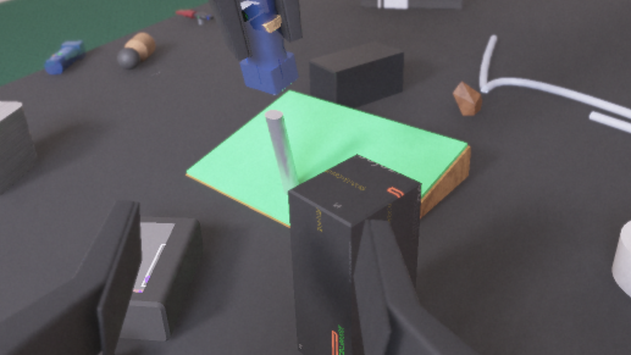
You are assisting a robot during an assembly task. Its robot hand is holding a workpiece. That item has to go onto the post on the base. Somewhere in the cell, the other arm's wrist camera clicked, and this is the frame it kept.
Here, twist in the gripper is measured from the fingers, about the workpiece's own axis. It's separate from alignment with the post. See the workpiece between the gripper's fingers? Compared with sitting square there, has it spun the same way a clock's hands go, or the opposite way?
It has spun the opposite way to a clock's hands, by 27°.
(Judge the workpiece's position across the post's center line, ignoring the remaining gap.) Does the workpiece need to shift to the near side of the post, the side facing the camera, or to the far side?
far
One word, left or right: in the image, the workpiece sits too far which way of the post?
right
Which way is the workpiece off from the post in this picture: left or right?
right
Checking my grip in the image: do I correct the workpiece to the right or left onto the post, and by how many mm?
Left, 2.3 mm
